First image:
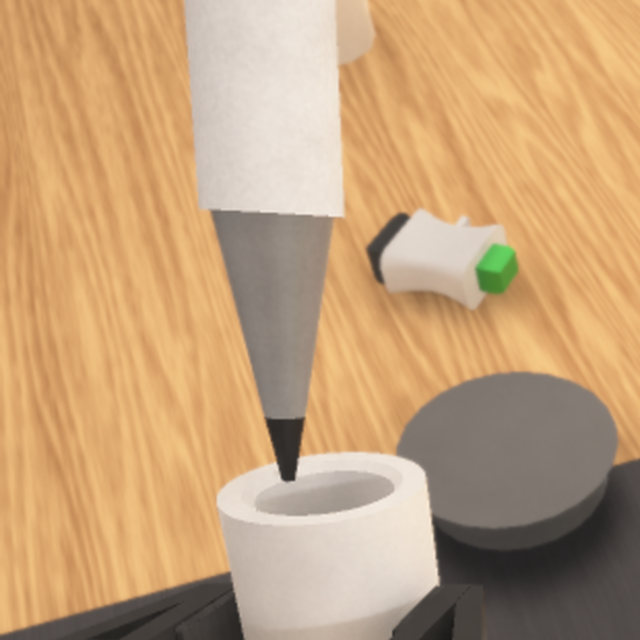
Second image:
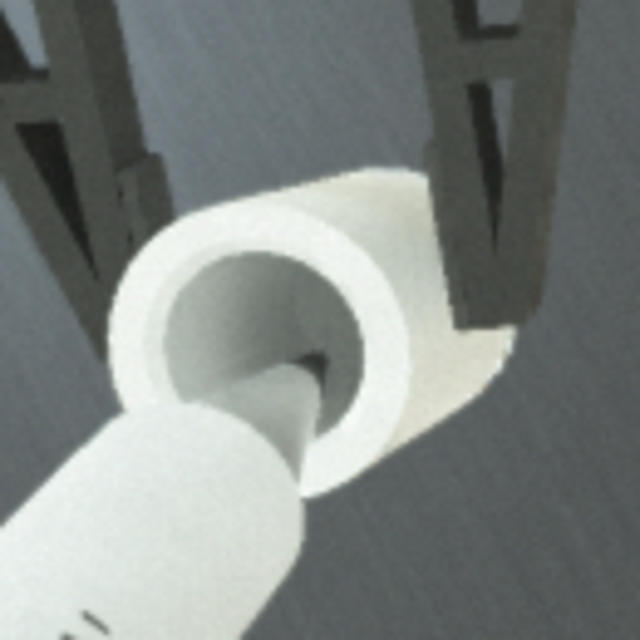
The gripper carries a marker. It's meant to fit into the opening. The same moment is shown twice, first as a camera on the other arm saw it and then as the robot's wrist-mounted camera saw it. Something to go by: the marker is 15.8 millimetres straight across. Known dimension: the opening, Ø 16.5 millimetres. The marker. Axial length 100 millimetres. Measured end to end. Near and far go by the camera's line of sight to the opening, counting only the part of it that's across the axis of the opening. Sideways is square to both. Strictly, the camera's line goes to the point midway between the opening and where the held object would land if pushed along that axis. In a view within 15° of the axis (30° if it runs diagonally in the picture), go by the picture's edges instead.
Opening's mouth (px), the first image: (324, 486)
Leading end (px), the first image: (288, 480)
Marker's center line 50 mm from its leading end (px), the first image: (265, 62)
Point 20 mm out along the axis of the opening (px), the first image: (298, 331)
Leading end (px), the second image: (319, 360)
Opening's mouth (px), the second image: (260, 354)
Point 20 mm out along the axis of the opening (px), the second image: (177, 389)
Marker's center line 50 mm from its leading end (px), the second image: (106, 605)
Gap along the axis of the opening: 0 mm
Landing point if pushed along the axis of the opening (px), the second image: (320, 359)
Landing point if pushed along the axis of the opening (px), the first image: (288, 482)
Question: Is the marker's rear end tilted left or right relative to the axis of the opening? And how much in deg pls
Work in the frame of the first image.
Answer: Right, 6 deg
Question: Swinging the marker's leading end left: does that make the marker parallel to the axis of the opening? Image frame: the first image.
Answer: No
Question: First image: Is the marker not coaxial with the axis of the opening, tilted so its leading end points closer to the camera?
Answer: Yes
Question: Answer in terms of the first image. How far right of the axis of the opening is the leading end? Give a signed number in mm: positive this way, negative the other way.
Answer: -4
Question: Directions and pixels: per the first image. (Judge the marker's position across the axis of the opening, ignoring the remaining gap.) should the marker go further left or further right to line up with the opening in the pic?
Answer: further right
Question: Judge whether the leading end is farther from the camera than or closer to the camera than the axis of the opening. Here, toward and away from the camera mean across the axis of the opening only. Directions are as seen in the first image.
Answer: Farther
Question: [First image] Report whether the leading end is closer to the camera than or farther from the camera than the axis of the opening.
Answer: Farther
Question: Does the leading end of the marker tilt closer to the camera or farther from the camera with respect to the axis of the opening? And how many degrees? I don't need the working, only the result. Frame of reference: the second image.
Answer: Closer, 5 deg
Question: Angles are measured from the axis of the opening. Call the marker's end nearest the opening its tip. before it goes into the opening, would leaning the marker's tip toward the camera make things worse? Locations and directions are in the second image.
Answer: yes
